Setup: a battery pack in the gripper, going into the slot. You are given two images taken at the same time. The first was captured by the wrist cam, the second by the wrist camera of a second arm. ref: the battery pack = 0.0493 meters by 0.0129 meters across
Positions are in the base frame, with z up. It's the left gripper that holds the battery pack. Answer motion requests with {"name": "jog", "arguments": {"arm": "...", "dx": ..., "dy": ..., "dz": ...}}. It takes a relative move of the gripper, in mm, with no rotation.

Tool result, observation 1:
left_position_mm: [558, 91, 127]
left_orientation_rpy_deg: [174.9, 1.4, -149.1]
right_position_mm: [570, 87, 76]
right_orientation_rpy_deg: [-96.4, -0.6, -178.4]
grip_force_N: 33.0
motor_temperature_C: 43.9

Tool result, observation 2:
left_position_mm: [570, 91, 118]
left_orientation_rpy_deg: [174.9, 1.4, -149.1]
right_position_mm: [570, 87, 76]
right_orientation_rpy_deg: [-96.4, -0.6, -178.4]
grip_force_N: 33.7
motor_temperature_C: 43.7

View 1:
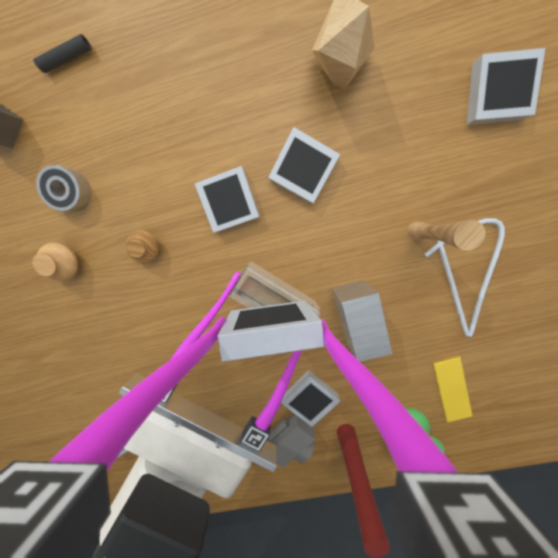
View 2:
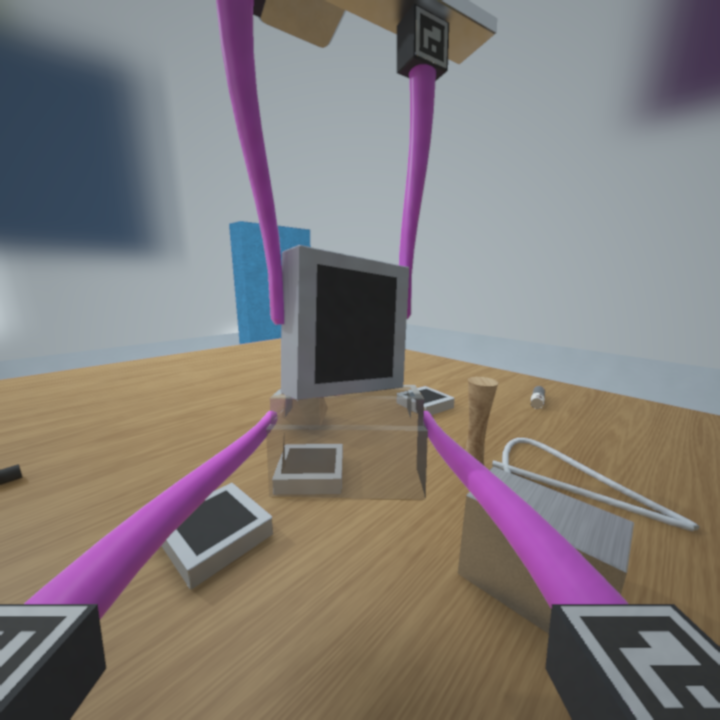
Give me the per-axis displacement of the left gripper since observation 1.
[12, 0, -9]
